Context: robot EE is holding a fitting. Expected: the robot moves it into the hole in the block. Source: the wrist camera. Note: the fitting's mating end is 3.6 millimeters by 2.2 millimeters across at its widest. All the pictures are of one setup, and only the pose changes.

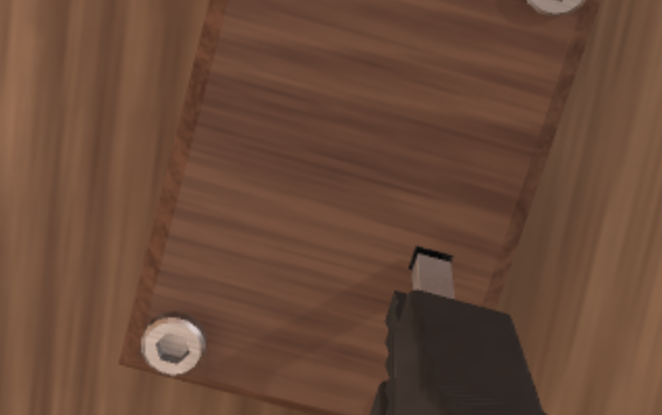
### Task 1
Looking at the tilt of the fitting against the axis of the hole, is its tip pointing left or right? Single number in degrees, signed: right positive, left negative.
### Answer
0

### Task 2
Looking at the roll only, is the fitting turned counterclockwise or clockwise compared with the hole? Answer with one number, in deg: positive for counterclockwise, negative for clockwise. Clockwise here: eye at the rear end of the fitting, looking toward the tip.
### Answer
0

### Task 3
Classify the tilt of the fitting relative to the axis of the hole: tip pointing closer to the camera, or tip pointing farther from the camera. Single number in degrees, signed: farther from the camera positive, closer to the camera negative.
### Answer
0

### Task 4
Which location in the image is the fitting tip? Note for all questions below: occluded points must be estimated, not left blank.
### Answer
[431, 266]

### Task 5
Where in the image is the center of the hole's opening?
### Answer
[430, 262]

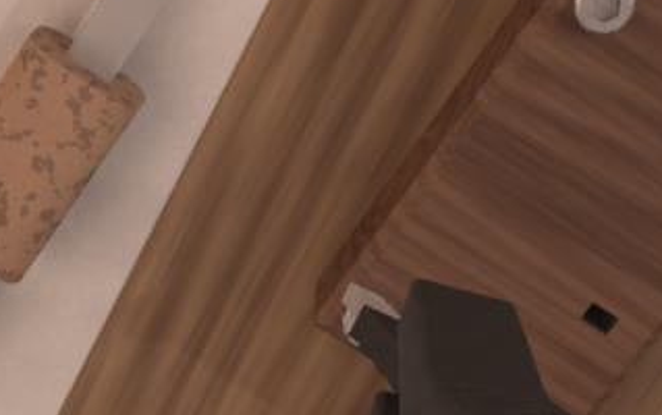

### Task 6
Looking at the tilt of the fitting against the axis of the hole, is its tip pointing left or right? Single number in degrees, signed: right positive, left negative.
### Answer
-17

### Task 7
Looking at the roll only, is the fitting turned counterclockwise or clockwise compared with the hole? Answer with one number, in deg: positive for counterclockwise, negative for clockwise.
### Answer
5

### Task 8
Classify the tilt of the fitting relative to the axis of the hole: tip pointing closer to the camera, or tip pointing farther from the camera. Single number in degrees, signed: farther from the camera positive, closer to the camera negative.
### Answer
2

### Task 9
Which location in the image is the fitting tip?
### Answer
[360, 297]

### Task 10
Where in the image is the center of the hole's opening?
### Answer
[599, 318]

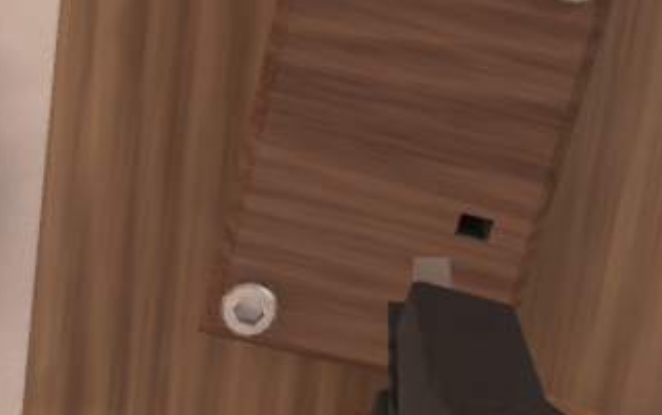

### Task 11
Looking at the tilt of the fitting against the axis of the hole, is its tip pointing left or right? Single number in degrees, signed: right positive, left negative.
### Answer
3

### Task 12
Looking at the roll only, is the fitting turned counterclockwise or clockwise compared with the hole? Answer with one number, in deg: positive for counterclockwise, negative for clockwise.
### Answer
14

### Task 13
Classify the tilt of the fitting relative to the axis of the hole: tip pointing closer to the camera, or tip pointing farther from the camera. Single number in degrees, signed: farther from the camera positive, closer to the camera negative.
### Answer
-4

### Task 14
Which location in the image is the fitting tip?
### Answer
[431, 266]

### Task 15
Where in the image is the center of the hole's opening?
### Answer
[474, 227]

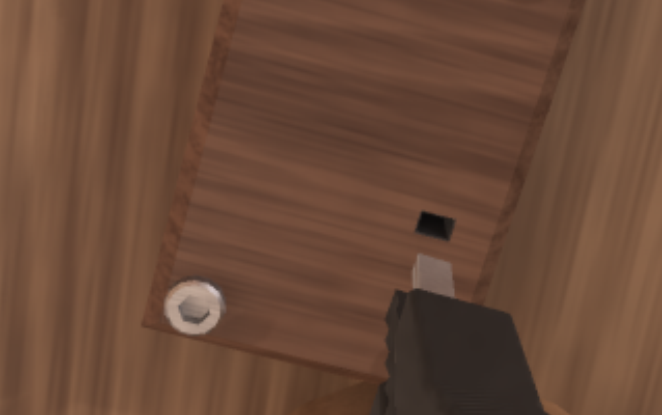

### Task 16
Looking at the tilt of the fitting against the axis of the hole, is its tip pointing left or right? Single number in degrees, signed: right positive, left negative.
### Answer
2

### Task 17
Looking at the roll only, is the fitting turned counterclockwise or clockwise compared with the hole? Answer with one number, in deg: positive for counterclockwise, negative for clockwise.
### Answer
-2

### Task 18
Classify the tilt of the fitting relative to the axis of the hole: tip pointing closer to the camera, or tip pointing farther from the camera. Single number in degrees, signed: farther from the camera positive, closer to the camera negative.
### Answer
1

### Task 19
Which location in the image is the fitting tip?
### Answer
[431, 266]

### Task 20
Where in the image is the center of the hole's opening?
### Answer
[435, 226]

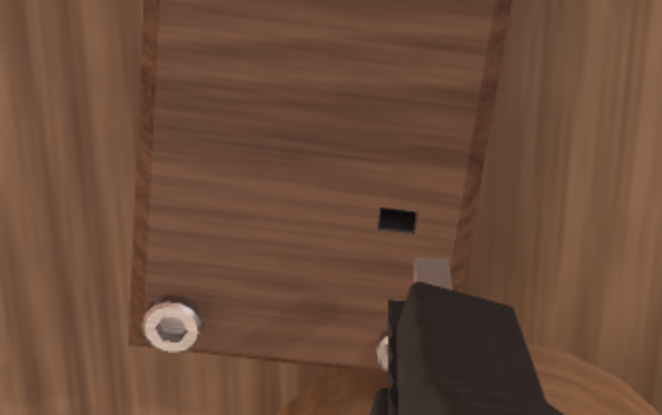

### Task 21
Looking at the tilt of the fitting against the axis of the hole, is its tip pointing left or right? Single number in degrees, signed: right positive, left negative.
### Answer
-1

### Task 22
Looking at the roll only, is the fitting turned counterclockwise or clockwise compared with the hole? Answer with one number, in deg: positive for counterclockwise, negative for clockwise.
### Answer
5

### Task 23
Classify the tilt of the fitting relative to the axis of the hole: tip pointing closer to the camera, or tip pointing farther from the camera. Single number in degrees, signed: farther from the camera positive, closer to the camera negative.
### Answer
9

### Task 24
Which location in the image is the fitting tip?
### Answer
[431, 267]

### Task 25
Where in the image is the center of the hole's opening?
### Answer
[397, 220]

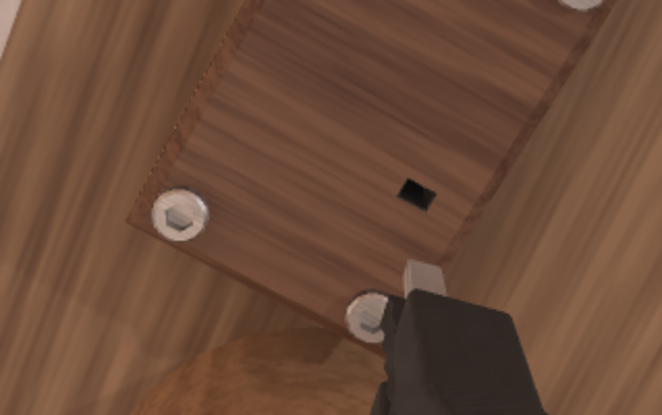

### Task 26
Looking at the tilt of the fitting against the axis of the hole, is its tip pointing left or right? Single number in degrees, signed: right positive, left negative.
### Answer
-2

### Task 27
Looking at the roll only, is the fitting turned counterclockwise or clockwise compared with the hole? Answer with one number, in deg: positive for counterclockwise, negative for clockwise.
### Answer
14

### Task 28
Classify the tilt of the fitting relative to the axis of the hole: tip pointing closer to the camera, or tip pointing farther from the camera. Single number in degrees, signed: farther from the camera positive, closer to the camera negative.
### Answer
1

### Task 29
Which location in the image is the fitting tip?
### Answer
[421, 272]

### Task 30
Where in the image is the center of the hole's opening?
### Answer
[416, 195]

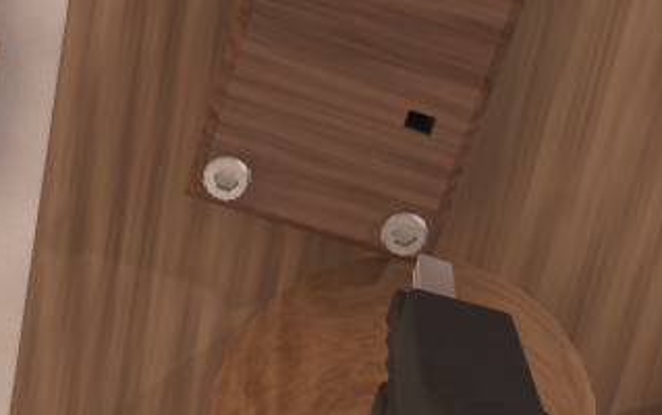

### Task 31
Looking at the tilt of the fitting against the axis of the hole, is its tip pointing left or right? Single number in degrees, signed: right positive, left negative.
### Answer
0

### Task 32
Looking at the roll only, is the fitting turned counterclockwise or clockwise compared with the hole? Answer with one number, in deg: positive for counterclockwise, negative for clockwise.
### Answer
0

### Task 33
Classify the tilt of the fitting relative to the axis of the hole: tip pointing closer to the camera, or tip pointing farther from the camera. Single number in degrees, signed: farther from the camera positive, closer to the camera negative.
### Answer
0

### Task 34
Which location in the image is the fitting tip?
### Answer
[432, 267]

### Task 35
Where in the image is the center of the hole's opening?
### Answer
[419, 122]

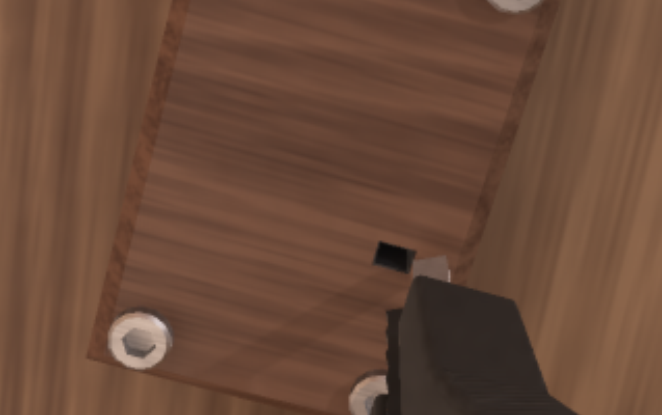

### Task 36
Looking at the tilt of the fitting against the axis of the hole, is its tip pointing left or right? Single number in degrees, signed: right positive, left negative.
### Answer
0

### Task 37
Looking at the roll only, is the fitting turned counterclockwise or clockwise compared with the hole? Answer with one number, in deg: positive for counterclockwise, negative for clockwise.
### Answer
27

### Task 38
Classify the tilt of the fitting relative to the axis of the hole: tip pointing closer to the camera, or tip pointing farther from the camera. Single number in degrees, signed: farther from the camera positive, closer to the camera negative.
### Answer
1

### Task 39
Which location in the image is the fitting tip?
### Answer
[431, 267]

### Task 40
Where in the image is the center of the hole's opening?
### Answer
[394, 257]
